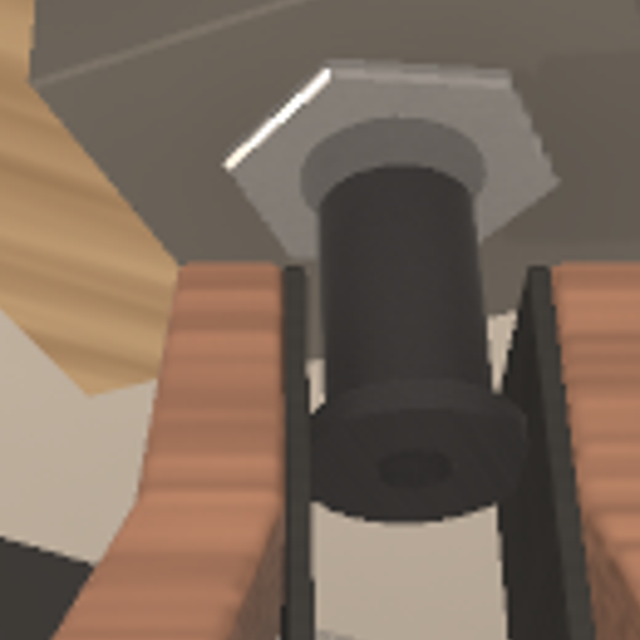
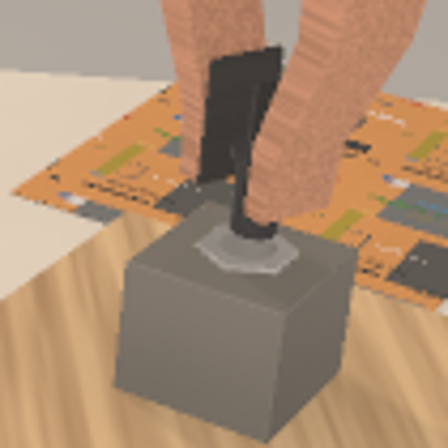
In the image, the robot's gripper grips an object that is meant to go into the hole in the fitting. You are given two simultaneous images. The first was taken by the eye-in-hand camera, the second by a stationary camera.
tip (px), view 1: (395, 215)
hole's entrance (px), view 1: (392, 178)
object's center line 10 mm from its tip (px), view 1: (404, 341)
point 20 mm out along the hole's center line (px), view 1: (409, 435)
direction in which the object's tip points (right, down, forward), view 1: [-0.01, -0.83, 0.55]
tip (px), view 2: (253, 229)
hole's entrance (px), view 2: (247, 246)
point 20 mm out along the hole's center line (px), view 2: (258, 161)
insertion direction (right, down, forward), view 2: [-0.09, 0.89, 0.45]
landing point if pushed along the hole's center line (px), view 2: (251, 245)
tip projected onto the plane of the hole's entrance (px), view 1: (392, 169)
